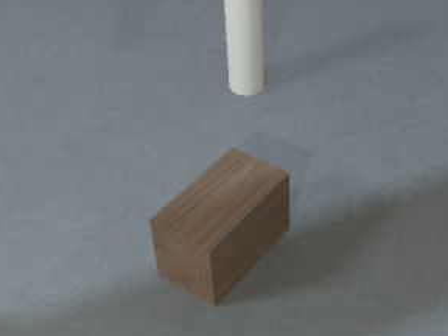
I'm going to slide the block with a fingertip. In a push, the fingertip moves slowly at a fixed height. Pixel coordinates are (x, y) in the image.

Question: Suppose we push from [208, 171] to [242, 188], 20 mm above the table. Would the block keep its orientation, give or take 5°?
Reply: No.
